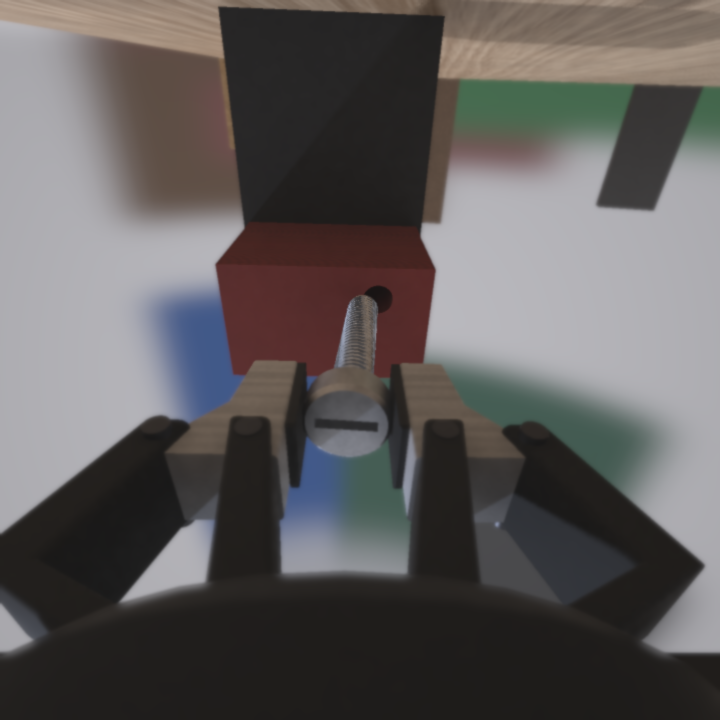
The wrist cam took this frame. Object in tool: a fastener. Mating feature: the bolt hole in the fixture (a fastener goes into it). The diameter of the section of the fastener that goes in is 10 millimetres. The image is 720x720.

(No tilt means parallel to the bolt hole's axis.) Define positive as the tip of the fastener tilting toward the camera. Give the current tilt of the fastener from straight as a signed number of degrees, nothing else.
-3.2

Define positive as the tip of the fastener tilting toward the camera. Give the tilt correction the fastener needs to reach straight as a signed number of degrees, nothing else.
3.2

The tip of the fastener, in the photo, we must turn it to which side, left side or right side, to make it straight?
left

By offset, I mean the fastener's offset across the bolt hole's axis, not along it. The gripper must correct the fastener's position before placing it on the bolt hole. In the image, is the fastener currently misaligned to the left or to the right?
To the left

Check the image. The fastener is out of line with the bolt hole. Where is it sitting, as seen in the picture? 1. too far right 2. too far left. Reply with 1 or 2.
2
